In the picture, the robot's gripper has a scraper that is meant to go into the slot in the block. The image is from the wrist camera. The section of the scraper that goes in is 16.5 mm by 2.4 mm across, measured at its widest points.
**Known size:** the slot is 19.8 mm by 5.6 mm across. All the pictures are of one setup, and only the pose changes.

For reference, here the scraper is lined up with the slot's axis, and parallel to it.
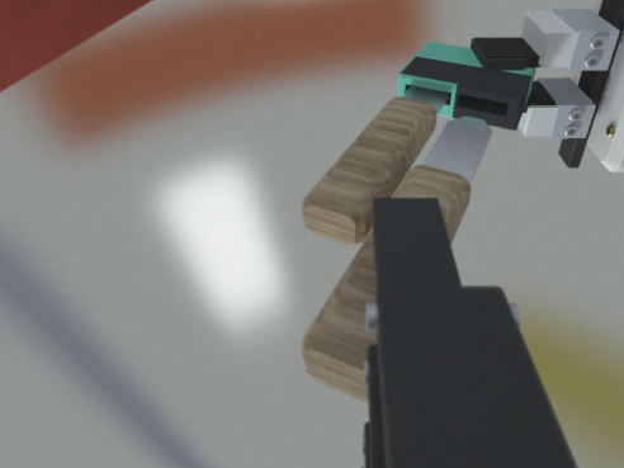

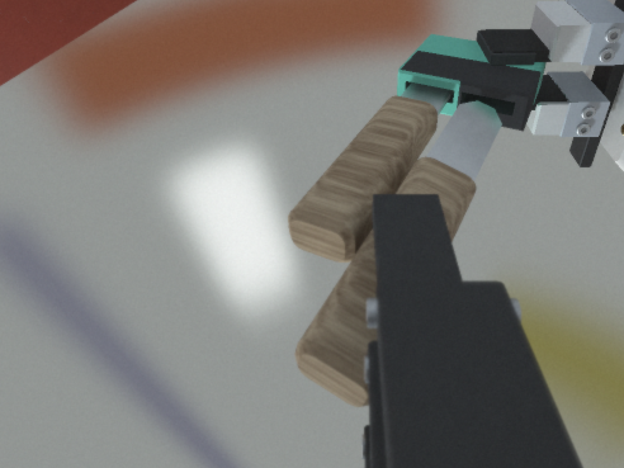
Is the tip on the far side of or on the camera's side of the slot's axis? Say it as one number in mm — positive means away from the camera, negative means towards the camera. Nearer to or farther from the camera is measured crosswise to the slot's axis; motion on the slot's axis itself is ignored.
-0.3
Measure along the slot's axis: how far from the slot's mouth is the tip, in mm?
2.3 mm

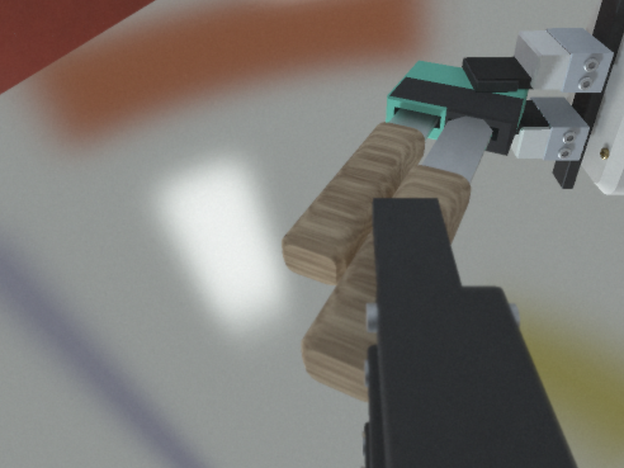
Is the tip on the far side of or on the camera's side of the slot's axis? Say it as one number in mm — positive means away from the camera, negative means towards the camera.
-5.4
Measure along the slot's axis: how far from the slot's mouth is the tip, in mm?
1.6 mm

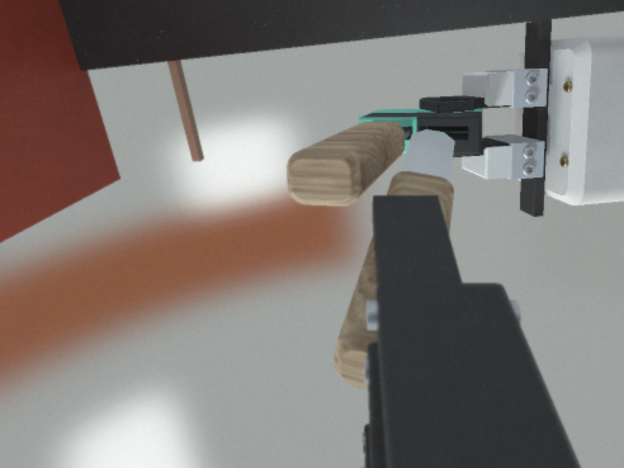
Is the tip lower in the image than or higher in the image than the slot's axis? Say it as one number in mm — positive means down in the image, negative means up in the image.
-1.2
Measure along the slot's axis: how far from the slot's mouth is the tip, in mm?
Can't tell exactly when looking along the axis: roughly 0 to 12 mm. A look from the side would help.
